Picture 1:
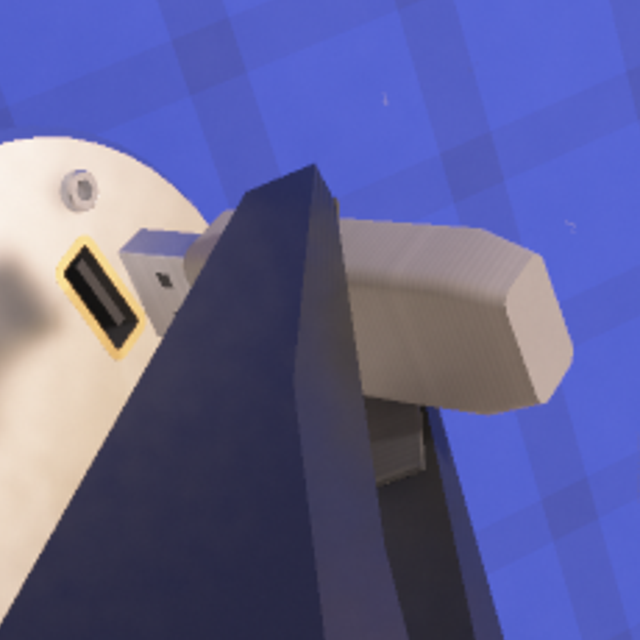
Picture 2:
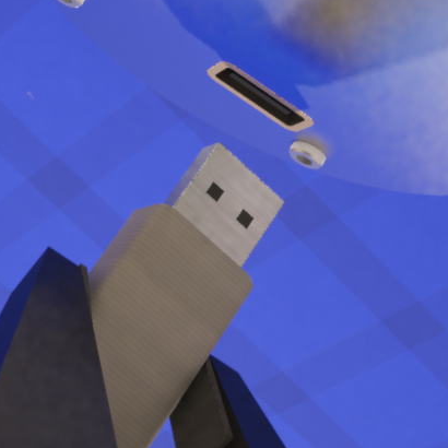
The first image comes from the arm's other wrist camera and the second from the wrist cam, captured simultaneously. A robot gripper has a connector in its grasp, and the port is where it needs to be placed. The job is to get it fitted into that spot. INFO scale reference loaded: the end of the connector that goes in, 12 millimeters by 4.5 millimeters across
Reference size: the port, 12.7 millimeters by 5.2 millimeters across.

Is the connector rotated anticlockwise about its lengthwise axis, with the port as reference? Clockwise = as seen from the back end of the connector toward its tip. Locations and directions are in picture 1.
no
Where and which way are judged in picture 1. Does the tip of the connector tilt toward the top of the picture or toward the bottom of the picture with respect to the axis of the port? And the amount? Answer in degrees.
up, 8.2°
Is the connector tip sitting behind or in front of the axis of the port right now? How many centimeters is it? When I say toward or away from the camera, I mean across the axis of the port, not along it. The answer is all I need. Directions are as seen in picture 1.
in front, 0.3 cm
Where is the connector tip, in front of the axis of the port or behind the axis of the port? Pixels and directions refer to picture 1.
in front
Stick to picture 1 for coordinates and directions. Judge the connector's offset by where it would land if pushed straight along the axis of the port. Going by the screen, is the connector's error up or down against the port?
The error is up on the screen.
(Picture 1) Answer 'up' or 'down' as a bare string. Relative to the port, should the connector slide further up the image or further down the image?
down
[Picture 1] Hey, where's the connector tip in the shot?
(148,282)
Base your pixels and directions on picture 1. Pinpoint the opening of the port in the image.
(101,297)
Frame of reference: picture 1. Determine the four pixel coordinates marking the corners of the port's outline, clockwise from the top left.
(84,242), (140,320), (118,352), (61,273)
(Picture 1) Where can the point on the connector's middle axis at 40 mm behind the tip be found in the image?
(449,318)
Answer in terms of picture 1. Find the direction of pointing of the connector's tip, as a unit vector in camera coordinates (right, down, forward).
[-0.77, 0.03, 0.63]
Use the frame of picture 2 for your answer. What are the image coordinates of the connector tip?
(244,174)
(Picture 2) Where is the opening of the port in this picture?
(259,97)
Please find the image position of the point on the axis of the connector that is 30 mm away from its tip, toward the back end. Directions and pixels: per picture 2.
(115,360)
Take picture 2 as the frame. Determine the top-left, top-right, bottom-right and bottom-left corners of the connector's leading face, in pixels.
(202,147), (219,140), (286,201), (267,206)
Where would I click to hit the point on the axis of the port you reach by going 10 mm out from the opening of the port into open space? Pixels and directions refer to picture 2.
(224,159)
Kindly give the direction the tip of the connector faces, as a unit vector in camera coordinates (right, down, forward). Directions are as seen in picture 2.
[0.57, -0.75, 0.34]
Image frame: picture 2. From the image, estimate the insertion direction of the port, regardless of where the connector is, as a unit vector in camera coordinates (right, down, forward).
[0.50, -0.83, 0.24]
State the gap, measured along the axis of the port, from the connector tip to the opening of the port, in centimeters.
1.1 cm
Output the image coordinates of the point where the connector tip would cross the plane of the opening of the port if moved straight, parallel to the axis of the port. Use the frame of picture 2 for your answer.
(281,107)
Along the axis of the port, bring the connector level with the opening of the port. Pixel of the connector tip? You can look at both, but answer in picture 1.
(82,288)
